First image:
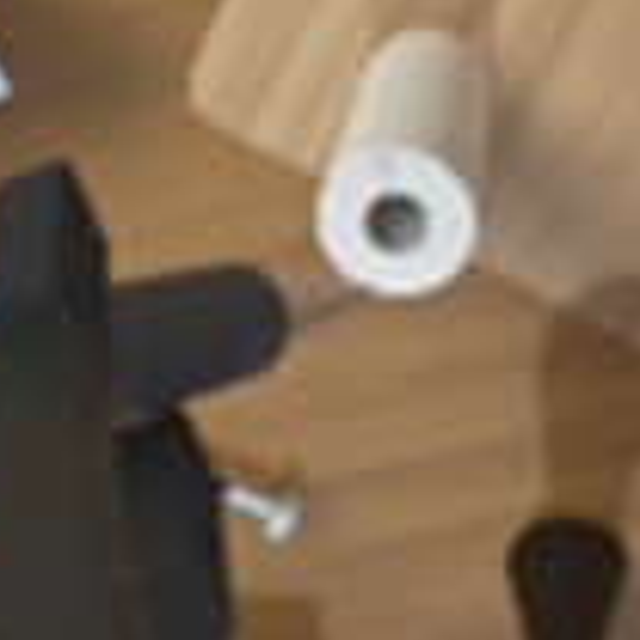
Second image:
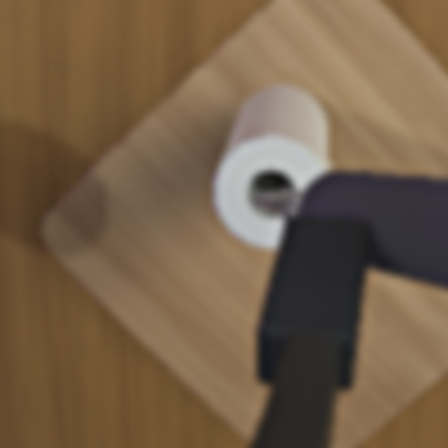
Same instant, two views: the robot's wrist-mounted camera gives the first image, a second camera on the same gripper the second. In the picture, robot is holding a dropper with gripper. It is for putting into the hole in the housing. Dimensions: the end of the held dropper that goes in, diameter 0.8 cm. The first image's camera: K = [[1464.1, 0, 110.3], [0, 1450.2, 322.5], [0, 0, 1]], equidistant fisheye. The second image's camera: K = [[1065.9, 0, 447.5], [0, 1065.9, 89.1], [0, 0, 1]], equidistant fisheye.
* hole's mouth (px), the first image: [396, 223]
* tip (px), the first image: [370, 288]
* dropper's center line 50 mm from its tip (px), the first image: [138, 346]
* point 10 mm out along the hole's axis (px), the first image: [388, 256]
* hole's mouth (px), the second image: [271, 194]
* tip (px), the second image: [256, 200]
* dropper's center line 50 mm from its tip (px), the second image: [399, 225]
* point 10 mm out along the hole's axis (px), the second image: [269, 210]
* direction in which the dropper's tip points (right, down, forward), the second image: [-0.50, 0.03, 0.87]
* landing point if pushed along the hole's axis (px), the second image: [260, 179]
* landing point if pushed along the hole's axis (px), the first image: [382, 242]
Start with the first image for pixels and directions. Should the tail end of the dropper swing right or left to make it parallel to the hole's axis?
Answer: right
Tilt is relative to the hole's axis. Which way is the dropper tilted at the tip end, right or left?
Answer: Right
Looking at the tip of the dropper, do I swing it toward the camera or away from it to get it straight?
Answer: Toward
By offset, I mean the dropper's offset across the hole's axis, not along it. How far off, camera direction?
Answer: 3.0 mm too far from the camera.
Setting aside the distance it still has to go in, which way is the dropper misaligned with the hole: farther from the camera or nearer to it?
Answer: Farther
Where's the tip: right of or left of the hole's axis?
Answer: left
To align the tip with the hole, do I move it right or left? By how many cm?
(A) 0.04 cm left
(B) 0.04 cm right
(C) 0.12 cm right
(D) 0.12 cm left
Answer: C
